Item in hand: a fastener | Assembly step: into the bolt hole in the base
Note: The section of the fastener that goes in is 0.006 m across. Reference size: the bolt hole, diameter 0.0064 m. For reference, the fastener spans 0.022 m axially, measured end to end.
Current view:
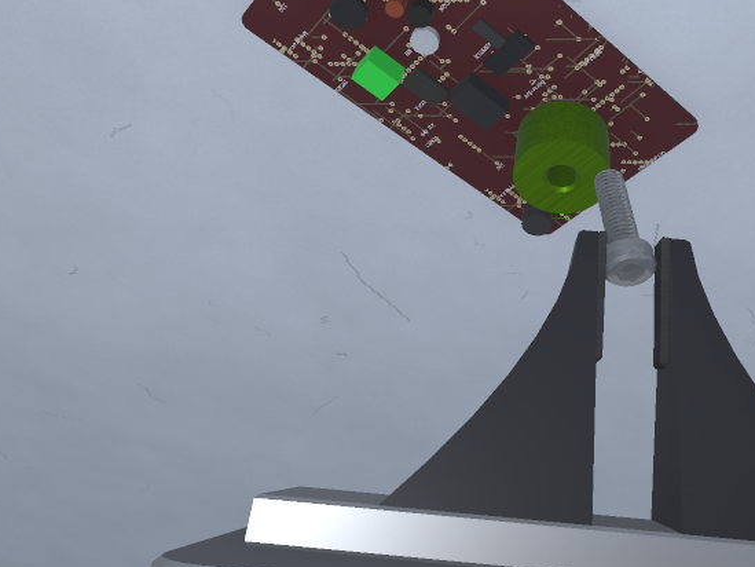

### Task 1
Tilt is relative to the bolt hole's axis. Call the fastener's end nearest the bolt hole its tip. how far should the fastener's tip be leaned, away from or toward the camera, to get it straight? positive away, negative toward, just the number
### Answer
+5.0°
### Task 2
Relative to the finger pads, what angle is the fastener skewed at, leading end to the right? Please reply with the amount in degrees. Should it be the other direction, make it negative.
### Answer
-8.8
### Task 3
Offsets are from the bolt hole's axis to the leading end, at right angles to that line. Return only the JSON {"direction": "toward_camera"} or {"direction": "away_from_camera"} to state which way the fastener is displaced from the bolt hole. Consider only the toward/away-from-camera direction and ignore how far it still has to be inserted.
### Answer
{"direction": "toward_camera"}
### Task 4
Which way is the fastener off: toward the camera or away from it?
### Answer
Toward the camera, 7 mm.
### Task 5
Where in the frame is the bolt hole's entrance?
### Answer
(561, 178)
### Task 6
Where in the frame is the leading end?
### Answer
(608, 179)
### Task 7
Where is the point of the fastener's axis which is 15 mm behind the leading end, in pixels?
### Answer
(622, 239)
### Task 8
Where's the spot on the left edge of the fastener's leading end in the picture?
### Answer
(593, 180)
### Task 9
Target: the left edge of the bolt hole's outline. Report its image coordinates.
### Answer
(546, 178)
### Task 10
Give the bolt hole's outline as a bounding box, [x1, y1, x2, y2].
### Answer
[546, 167, 576, 189]
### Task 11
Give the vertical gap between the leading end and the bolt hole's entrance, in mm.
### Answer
8 mm
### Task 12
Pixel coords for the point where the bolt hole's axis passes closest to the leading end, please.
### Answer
(560, 205)
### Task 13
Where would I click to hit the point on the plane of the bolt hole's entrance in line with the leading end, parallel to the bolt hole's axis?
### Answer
(607, 151)
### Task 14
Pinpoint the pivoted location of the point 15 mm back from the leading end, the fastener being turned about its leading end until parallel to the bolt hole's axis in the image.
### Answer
(611, 234)
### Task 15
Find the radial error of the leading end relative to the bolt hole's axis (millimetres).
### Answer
12 mm
